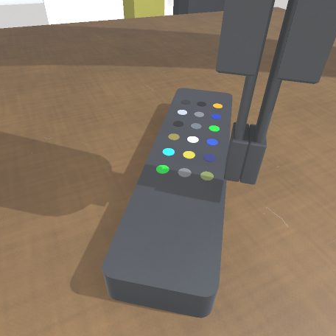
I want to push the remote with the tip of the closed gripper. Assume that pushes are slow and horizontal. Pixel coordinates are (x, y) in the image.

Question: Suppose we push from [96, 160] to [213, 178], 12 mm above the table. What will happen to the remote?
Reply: It slides, and turns counterclockwise by about 25° (seen from above).
